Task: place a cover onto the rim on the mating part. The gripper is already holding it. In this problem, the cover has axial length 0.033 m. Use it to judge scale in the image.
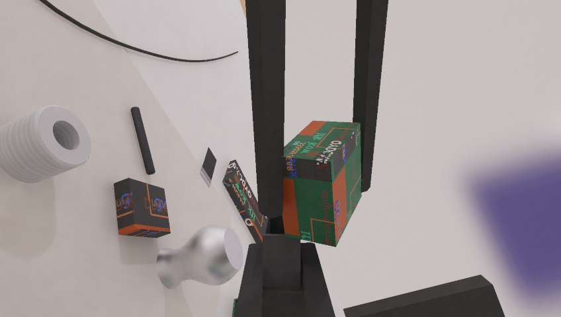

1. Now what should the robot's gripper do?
Tilt the cover's rear end 5.7 degrees to the right and 14.6 degrees further from the camera, pivoting on its leading end. Twist it 24.5 degrees anticlockwise, as seen from its rear end. Move the cover 17.3 mm to the left and 4.2 mm further from the camera. Then guide it straight on.
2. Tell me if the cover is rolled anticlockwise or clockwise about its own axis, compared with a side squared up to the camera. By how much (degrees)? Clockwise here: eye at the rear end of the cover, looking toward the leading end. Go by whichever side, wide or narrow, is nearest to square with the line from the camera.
21.8 degrees clockwise
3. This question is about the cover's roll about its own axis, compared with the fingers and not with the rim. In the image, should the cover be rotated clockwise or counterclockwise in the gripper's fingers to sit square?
clockwise
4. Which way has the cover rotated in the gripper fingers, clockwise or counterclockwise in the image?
Counterclockwise
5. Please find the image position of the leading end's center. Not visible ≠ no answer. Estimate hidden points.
[326, 215]
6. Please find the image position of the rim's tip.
[283, 221]
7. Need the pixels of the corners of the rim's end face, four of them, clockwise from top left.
[268, 209], [299, 210], [300, 236], [262, 235]
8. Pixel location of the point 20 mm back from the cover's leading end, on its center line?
[322, 170]
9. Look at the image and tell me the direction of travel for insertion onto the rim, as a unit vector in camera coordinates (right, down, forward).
[0.00, 0.98, 0.19]
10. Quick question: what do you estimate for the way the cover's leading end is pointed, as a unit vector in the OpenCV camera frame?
[0.12, 0.90, 0.42]
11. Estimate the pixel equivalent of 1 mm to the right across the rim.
2.4
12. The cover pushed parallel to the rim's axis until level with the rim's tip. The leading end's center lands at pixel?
[325, 226]
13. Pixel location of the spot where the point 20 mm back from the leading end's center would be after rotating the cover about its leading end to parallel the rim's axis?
[327, 165]
